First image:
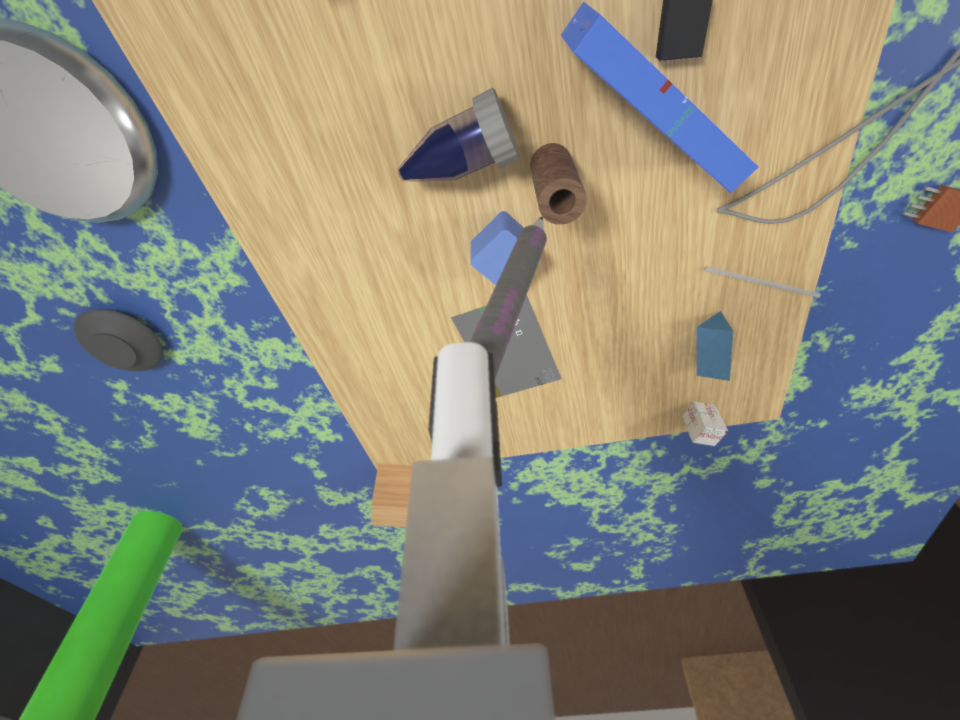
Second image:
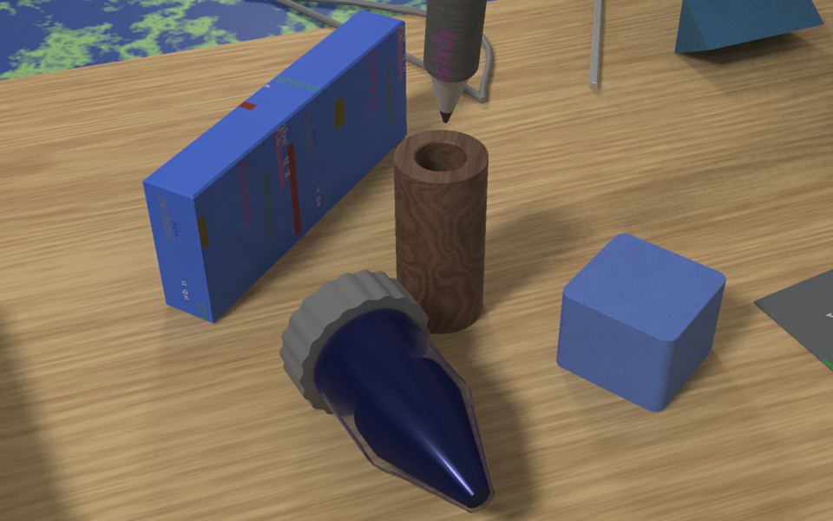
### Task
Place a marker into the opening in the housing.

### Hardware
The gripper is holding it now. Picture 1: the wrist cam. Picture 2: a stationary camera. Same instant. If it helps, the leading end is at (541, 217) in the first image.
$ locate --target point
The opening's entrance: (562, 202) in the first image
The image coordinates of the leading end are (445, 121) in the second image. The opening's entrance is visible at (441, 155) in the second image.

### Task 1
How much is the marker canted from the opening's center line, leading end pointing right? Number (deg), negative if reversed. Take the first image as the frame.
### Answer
16.1

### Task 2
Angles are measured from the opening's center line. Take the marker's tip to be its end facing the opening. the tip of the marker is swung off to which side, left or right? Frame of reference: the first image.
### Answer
right

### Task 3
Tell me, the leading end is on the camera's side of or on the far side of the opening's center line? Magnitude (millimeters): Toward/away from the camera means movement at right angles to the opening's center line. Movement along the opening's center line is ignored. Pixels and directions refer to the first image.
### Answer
4.3 mm to the camera's side

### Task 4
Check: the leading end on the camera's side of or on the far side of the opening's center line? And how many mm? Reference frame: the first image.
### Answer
4.3 mm to the camera's side

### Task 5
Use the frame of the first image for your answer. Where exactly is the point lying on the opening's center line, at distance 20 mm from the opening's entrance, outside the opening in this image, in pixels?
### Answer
(568, 221)

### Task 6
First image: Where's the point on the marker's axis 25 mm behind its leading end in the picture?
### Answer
(529, 245)

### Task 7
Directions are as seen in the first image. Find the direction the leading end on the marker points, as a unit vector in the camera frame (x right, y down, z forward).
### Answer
[0.28, -0.66, 0.70]

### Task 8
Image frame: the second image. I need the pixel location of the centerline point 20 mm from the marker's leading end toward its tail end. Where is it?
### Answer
(451, 57)

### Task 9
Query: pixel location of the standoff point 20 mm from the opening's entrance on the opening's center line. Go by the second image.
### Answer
(441, 83)

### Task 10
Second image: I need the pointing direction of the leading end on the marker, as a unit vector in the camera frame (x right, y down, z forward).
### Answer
[-0.04, 0.56, 0.82]

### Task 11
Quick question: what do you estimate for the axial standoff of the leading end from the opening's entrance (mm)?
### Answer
17.1

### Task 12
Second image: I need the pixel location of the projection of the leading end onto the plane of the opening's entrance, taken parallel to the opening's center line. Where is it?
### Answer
(444, 184)

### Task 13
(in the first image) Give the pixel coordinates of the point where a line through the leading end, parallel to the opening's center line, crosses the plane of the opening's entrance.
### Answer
(537, 201)

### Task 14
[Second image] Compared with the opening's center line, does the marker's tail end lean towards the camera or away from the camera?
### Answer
towards

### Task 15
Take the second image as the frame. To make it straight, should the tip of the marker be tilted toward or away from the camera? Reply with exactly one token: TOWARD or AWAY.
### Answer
TOWARD
